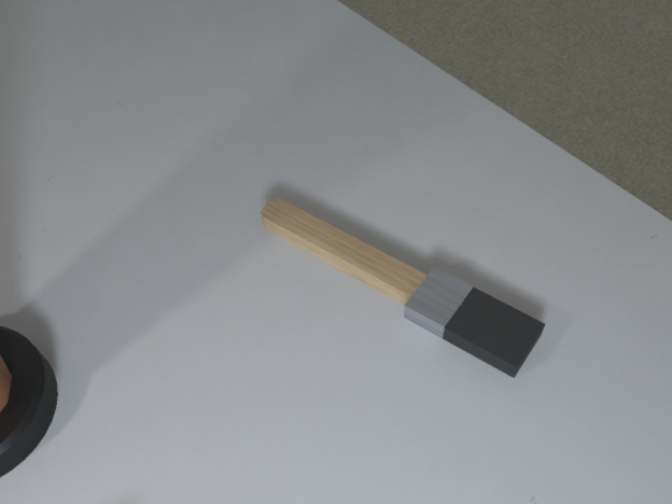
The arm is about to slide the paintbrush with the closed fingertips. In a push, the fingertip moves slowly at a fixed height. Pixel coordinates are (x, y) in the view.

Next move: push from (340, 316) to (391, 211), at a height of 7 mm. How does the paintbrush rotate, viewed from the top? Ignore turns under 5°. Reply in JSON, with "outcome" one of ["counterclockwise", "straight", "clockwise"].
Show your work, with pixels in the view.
In the view, it goes mostly up.
The center of mass is at (406, 285).
The push's line passes left of the center of mass.
Pushing up, left of the center of mass, turns it clockwise.
Answer: {"outcome": "clockwise"}
